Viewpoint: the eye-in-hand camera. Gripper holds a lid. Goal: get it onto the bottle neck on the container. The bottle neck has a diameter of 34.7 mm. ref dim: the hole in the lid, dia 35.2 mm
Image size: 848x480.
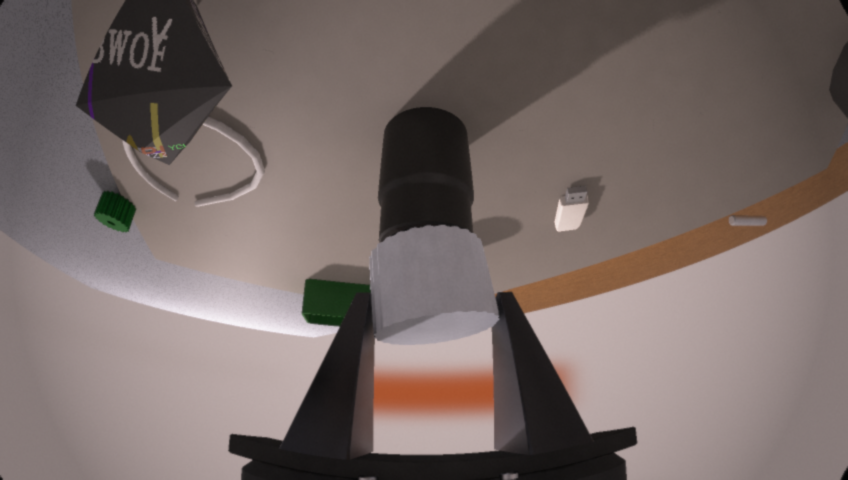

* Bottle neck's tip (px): (426, 244)
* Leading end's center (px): (426, 257)
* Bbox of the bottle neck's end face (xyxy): [380, 223, 471, 259]
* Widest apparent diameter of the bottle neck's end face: 91 px
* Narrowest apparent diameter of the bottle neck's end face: 36 px
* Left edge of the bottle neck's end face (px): (381, 244)
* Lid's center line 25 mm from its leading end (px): (436, 325)
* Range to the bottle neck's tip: 10.9 cm
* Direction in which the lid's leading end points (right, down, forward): [-0.12, -0.85, 0.51]
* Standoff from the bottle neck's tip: 5.1 mm
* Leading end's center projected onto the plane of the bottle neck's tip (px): (426, 244)
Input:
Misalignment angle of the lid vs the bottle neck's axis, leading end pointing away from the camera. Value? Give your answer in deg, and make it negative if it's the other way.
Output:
7
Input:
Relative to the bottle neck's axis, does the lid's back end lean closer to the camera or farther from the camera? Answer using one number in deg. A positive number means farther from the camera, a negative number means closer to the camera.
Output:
-7
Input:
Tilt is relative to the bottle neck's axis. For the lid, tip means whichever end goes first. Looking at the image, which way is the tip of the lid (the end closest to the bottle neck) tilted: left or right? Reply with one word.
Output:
left
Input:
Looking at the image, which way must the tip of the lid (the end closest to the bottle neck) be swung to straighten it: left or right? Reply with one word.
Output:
right
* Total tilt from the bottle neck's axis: 10°
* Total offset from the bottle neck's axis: 0.1 mm
